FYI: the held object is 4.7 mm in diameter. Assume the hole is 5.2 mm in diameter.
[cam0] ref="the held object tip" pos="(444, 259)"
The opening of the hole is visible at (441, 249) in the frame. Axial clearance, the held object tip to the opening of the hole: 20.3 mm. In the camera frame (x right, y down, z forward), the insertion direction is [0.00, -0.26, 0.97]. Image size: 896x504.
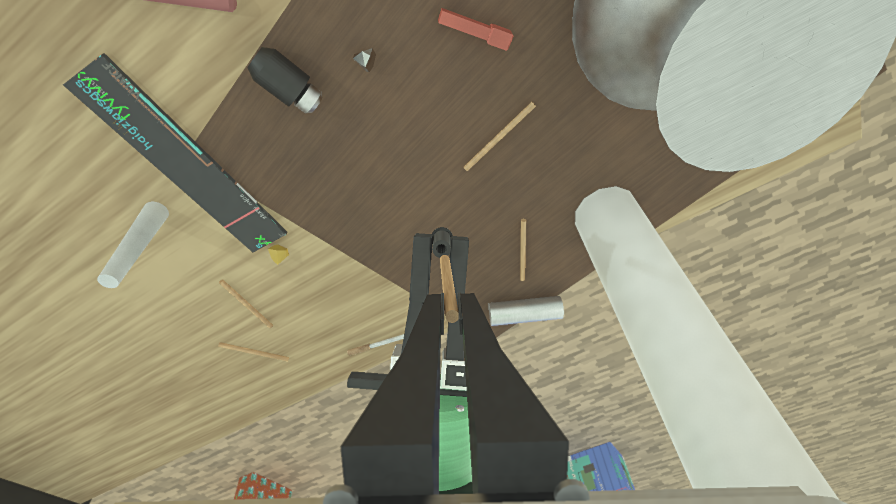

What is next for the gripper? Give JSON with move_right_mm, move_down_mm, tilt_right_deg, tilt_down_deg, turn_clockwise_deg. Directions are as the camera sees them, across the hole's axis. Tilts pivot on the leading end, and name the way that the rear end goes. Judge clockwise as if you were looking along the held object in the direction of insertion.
{"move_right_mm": -1.8, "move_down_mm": 0.1, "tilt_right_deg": -2, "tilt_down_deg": 0, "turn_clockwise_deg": 0}
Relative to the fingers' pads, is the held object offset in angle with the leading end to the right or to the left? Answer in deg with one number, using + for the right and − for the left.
-2
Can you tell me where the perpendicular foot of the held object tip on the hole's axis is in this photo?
(441, 259)
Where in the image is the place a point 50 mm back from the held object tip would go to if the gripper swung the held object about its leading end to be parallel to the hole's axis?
(444, 295)
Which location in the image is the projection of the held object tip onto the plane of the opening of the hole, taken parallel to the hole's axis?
(444, 249)
